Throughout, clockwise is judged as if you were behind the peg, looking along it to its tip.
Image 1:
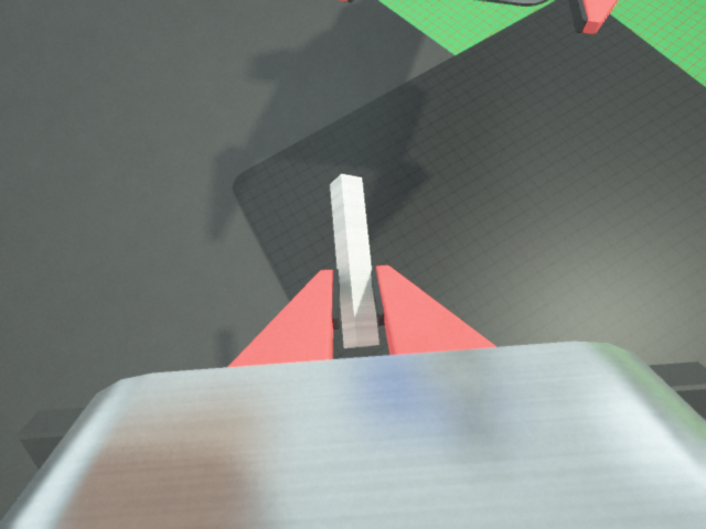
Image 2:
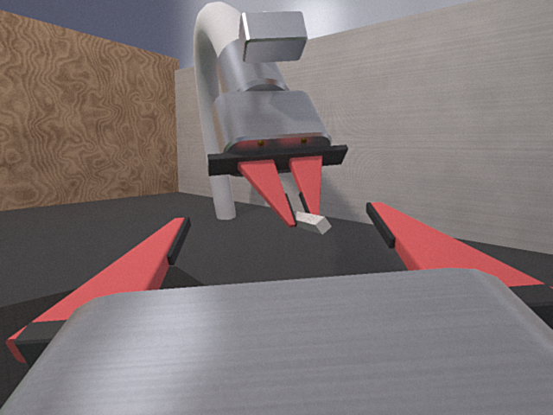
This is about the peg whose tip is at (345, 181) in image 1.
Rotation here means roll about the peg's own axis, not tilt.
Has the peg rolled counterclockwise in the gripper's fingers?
No
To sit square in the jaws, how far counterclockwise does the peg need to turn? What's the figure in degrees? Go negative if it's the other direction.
32
